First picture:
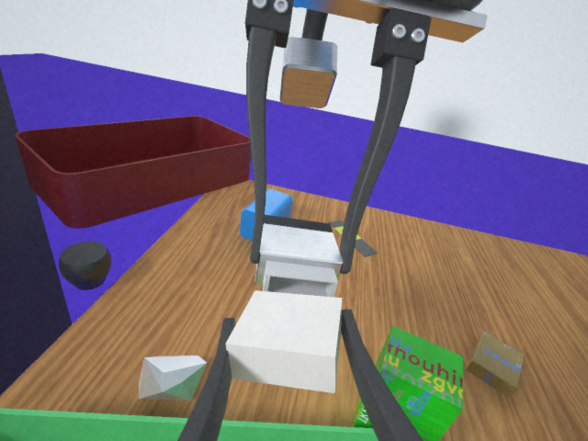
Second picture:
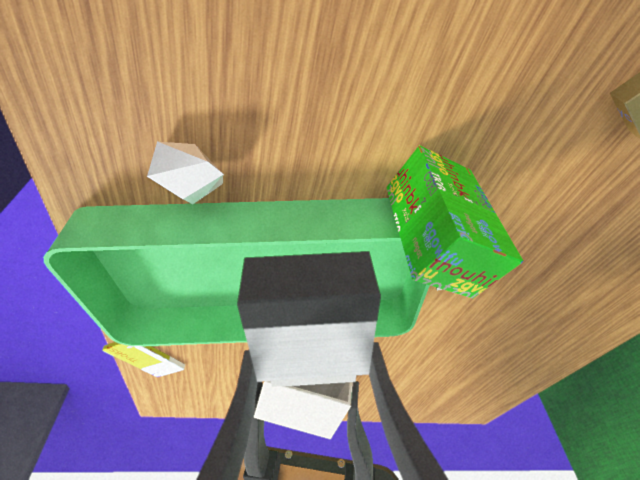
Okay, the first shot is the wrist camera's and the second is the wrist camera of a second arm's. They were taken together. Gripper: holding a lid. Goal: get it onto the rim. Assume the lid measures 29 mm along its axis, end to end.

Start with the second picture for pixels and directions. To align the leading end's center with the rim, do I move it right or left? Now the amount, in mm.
Right, 0.9 mm

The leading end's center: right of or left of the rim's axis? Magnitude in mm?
Left, 0.9 mm

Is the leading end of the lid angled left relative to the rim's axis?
No

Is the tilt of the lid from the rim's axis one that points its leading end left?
No

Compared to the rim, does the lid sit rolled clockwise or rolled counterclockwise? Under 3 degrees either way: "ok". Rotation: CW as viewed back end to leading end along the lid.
Counterclockwise

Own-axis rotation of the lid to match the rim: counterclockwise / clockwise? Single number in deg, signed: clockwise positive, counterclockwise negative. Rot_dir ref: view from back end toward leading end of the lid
13

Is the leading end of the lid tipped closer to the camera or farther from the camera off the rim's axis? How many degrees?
0 degrees

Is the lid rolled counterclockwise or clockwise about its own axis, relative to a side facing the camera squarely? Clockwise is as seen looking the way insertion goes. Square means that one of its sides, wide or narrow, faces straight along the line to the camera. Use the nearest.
Clockwise

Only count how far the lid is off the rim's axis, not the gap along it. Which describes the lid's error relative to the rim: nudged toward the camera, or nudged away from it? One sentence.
It's nudged away from the camera.

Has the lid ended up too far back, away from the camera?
Yes
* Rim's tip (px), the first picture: x=300, y=288
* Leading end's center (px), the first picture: x=298, y=309
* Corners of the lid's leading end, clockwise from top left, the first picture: x=255, y=290, x=342, y=297, x=341, y=328, x=258, y=319
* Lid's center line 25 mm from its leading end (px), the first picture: x=283, y=357
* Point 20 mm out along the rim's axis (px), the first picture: x=304, y=323
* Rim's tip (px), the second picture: x=313, y=370
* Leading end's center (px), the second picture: x=311, y=376
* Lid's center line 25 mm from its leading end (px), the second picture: x=297, y=406
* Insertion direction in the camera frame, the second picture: [-0.01, -0.77, -0.64]
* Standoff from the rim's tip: 9.3 mm
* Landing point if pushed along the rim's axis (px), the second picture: x=310, y=363
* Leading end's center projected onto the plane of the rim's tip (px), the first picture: x=296, y=294
